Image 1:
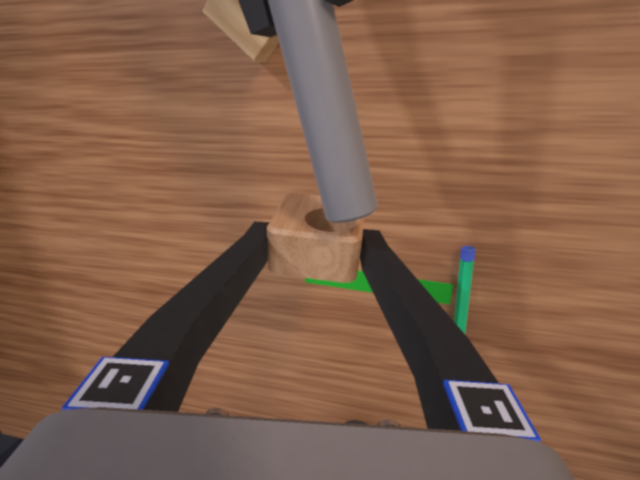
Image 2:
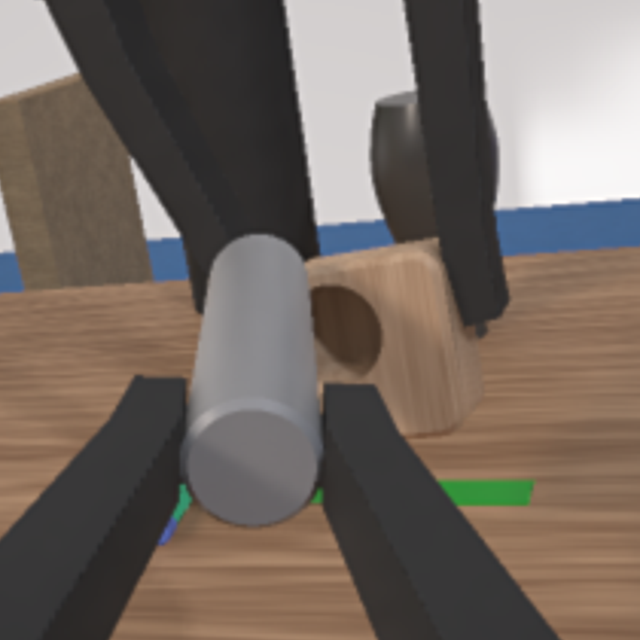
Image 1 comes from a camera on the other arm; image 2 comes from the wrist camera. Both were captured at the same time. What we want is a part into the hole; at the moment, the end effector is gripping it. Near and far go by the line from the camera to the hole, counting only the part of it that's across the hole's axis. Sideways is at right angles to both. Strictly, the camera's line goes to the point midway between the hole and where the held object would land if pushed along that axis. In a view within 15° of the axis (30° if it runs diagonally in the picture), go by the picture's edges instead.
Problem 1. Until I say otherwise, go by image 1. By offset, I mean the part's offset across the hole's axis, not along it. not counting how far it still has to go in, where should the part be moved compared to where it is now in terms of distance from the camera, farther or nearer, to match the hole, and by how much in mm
farther, 18.0 mm
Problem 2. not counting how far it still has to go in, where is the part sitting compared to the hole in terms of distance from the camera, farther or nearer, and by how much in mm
nearer, 18.0 mm
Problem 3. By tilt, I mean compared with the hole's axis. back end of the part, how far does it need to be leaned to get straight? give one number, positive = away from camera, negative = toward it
-13°
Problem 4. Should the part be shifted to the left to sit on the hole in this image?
Yes
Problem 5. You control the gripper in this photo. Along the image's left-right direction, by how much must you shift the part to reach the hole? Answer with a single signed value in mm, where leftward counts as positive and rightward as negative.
+10.1 mm
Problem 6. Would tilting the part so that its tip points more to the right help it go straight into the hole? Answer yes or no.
no
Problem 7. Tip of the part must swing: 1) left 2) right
1
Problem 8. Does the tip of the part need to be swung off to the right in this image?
No.
